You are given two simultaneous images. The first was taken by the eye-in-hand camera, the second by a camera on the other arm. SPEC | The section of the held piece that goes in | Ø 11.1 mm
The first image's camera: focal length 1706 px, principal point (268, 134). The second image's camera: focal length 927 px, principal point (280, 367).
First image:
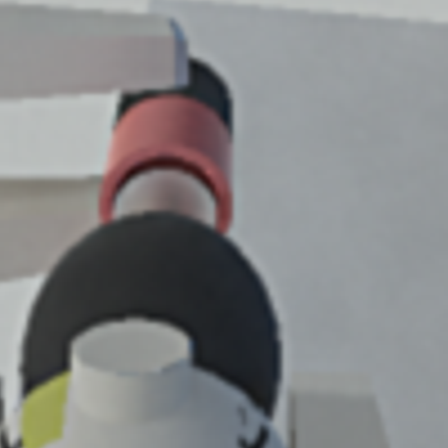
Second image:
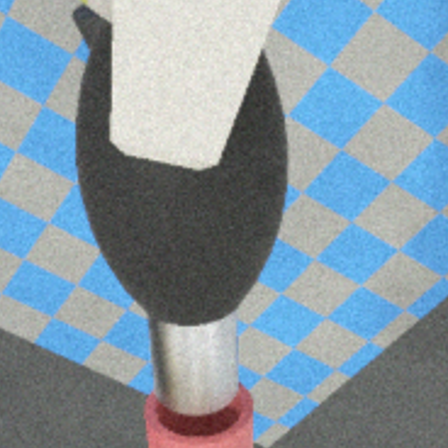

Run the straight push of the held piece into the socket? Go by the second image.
Yes. It's lined up and straight, so push it straight in.
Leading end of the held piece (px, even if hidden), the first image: (165, 217)
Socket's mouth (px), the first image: (166, 207)
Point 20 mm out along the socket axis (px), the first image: (158, 285)
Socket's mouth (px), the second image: (199, 405)
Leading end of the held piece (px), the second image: (196, 388)
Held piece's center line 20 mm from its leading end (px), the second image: (189, 260)
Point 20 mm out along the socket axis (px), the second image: (192, 283)
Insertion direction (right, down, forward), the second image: [-0.01, 0.76, 0.65]
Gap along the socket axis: 3 mm
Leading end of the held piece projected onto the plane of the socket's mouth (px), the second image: (197, 405)
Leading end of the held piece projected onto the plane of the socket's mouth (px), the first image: (166, 206)
